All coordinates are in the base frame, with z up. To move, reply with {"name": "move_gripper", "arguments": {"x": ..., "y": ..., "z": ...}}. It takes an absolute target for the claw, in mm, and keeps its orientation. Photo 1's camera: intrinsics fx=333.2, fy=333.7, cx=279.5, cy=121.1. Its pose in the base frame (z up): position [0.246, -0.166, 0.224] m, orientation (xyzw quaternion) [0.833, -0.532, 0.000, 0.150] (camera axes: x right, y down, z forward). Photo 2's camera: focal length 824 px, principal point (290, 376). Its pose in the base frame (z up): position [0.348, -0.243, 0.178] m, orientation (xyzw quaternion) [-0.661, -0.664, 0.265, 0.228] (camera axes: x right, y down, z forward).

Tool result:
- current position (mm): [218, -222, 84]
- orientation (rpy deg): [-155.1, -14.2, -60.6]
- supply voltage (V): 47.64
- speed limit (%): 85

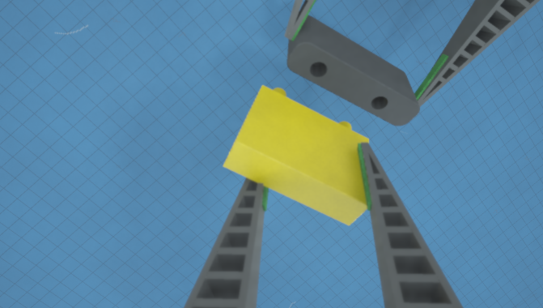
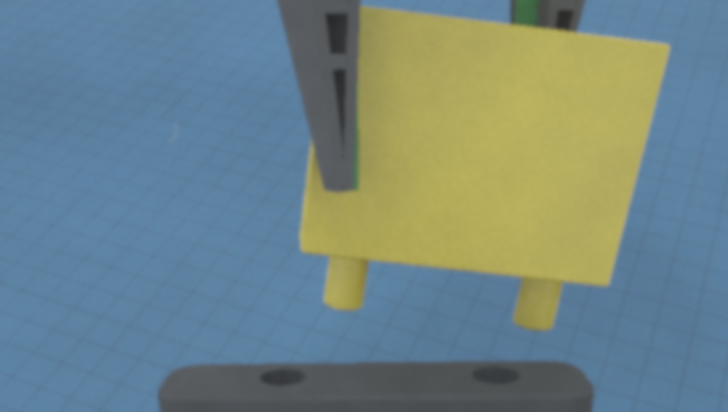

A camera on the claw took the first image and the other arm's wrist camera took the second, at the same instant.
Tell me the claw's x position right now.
218
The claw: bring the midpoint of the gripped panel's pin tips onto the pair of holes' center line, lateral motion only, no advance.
{"name": "move_gripper", "arguments": {"x": 235, "y": -233, "z": 93}}
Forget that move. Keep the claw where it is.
{"name": "move_gripper", "arguments": {"x": 218, "y": -222, "z": 84}}
